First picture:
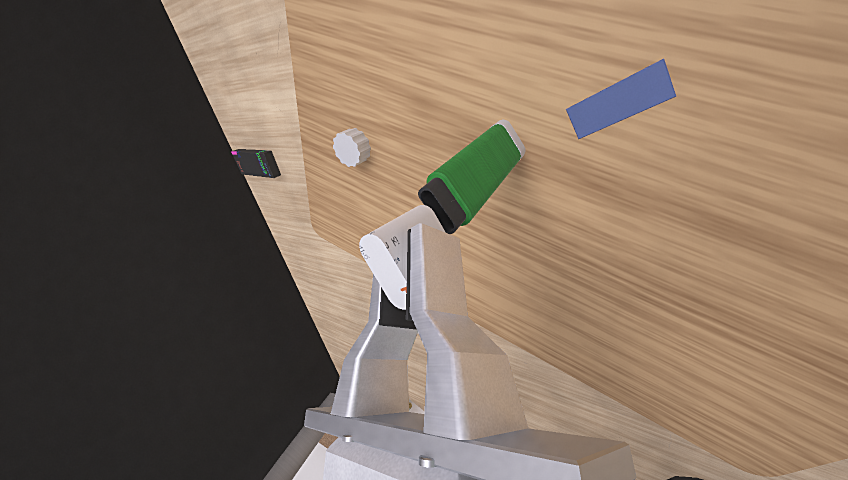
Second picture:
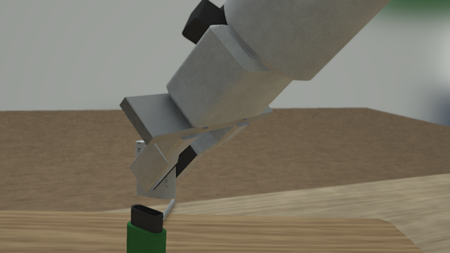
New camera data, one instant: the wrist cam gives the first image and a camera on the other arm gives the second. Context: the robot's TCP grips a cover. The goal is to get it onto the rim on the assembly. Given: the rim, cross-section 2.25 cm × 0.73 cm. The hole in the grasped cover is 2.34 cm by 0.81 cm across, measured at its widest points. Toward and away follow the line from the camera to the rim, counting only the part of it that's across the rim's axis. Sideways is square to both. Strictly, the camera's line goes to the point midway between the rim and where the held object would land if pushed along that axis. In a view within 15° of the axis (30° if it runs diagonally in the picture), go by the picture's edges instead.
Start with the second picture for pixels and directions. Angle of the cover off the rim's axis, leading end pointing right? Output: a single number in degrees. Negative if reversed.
2
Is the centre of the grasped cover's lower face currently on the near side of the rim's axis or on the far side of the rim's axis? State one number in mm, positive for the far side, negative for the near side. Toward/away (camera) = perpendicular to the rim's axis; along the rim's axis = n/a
-3.8
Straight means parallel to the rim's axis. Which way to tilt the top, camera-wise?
Toward the camera.
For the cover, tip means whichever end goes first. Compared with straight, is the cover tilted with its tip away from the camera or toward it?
It's tilted with its tip toward the camera.
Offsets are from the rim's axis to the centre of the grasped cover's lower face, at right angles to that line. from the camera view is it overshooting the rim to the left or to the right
to the right
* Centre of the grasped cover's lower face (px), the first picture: (434, 236)
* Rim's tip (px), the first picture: (437, 211)
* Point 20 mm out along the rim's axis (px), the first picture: (411, 236)
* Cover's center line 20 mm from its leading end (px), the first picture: (405, 258)
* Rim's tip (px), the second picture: (146, 210)
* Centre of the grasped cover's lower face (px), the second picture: (155, 195)
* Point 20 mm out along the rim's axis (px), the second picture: (147, 177)
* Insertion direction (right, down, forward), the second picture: [-0.06, 0.98, 0.20]
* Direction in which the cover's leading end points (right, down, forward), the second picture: [0.00, 1.00, 0.05]
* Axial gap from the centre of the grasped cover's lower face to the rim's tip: 10.4 mm
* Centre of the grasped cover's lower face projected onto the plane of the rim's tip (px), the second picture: (155, 212)
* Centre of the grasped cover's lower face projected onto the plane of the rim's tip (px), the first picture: (446, 223)
